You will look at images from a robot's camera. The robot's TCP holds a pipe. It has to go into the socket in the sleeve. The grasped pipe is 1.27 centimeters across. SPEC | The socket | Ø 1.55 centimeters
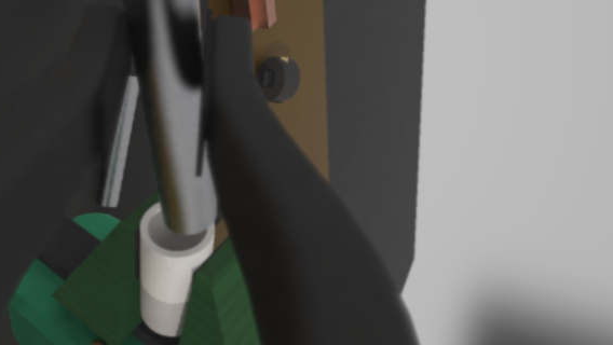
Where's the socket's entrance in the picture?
(177, 226)

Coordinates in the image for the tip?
(189, 211)

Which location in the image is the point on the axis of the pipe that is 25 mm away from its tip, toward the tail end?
(178, 134)

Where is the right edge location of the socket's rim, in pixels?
(207, 227)

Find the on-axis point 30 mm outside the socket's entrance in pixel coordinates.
(181, 139)

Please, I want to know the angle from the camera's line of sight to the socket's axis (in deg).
40

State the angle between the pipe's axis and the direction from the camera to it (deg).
39

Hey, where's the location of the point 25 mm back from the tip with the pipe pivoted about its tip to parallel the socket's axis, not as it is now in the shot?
(194, 130)

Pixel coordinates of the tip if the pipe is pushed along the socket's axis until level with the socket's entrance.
(187, 254)

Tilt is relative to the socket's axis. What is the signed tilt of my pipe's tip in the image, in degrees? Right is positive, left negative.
7°

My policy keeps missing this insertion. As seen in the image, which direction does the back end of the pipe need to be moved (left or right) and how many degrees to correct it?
Right, 7 degrees

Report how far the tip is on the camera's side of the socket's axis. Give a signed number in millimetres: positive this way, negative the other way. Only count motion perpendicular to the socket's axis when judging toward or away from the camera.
8.7

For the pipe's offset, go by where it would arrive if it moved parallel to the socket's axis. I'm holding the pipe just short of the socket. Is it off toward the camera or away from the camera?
It's off toward the camera.

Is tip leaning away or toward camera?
away

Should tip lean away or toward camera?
toward

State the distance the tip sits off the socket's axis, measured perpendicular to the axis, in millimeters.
9.1
